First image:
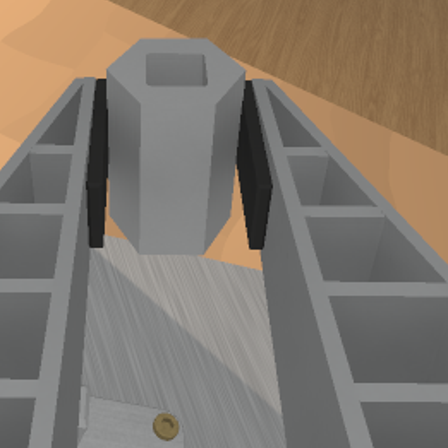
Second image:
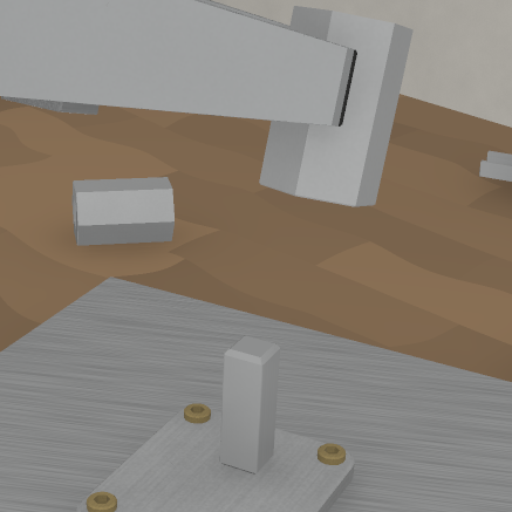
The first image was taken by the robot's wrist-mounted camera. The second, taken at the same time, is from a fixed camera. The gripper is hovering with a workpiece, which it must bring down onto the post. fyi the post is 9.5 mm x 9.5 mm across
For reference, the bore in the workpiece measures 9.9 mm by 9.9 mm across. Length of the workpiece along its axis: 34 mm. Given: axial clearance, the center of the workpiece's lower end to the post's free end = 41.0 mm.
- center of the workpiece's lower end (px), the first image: [169, 217]
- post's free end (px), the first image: [68, 399]
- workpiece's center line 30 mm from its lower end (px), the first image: [175, 87]
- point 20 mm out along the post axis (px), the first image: [95, 342]
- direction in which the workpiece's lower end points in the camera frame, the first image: [0.00, 0.81, 0.59]
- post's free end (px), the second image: [252, 346]
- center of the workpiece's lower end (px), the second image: [317, 195]
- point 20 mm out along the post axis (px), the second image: [256, 262]
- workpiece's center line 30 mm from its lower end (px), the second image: [349, 36]
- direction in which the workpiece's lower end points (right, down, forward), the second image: [-0.19, 0.96, 0.22]
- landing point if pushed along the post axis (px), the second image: [303, 380]
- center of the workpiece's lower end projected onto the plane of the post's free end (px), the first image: [108, 342]

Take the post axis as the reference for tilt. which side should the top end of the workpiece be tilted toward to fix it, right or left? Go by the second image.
left

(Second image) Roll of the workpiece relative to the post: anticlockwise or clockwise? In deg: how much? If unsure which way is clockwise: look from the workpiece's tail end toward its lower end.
0°

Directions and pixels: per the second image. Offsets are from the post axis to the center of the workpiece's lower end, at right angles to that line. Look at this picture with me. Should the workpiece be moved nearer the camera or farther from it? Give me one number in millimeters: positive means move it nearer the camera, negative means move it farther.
-14 mm

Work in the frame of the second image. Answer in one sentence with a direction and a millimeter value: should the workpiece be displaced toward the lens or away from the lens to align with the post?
It should be displaced 14 mm away from the lens.

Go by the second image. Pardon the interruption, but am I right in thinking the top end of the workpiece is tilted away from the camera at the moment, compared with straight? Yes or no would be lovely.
Yes

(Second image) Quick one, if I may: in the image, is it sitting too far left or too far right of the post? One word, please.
right

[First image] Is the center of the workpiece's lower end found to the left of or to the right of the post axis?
right

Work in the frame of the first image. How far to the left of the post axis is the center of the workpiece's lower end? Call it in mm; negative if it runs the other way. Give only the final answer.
-2
